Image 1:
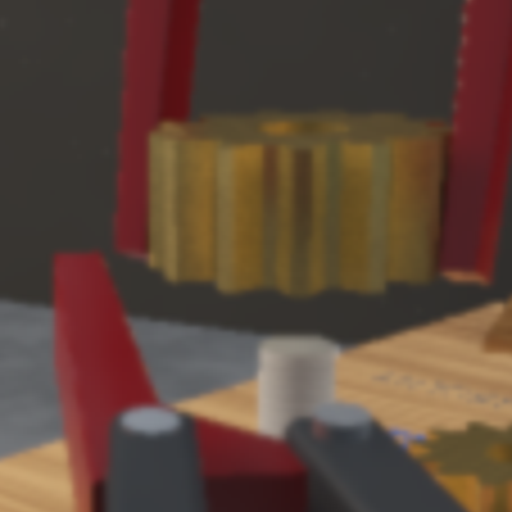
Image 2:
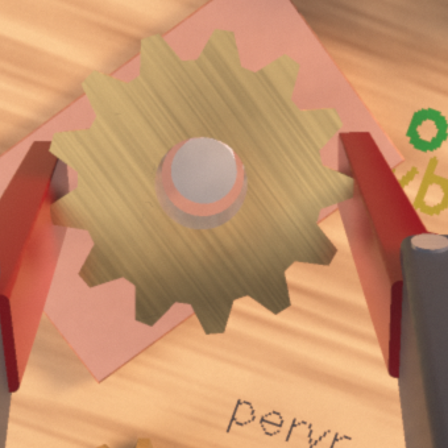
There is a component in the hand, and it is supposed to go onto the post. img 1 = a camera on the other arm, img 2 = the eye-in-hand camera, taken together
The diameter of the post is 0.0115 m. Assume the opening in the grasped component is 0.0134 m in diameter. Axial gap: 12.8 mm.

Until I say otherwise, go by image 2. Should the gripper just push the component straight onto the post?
Yes. It's lined up and straight, so slide it straight on.
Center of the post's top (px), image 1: (298, 345)
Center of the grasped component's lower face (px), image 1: (299, 262)
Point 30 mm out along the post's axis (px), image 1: (301, 147)
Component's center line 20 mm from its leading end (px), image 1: (301, 128)
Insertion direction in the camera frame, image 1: [0.02, 0.96, 0.28]
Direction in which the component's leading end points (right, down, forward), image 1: [0.03, 0.96, 0.27]
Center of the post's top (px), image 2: (204, 170)
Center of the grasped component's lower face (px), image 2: (202, 175)
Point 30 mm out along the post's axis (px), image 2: (200, 182)
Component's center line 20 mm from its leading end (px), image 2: (201, 183)
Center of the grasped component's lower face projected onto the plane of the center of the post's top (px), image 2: (204, 170)
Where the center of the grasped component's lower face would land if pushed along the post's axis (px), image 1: (297, 345)
